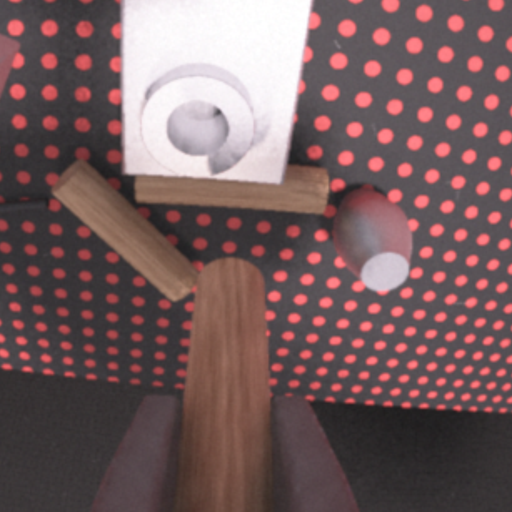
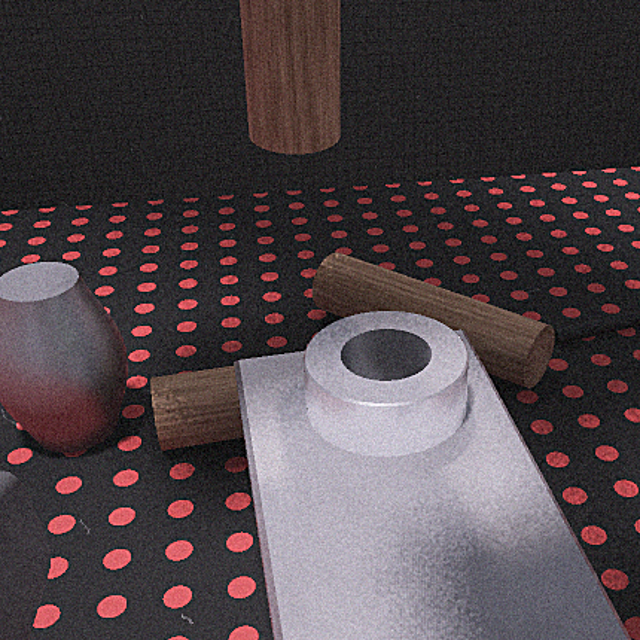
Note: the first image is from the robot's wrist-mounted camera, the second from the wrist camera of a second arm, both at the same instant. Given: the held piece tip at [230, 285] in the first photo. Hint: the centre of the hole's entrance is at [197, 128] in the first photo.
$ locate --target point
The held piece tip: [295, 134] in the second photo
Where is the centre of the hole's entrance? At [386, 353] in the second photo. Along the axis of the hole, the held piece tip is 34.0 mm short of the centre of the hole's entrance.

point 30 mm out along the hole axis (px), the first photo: [191, 183]
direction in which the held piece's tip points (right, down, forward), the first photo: [0.04, -0.67, 0.75]
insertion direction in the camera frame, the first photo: [0.02, -0.72, 0.70]
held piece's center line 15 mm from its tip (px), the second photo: [291, 53]
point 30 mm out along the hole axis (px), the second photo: [383, 207]
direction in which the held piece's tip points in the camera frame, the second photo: [-0.06, 0.78, 0.62]
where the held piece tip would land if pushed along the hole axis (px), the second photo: [307, 291]
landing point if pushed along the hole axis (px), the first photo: [229, 210]

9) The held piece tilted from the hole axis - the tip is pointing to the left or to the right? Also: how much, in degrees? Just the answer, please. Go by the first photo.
1.4° right

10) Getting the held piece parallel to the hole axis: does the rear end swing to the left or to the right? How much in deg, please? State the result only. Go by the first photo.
1.4° right

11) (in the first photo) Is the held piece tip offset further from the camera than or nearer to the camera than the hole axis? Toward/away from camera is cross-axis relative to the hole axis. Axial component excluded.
further

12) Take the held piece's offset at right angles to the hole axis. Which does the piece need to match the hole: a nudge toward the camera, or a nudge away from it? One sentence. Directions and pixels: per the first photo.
It needs a nudge toward the camera.

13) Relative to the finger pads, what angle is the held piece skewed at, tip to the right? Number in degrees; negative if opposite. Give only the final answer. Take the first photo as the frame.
1.3

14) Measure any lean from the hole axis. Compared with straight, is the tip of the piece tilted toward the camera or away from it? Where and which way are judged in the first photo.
The tip is tilted 4.0° away from the camera.

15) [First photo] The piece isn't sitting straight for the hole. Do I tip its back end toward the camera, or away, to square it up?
Away

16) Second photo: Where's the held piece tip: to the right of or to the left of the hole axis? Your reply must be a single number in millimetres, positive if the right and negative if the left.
-14.9

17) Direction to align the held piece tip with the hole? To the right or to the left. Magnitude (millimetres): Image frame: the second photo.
14.9 mm right
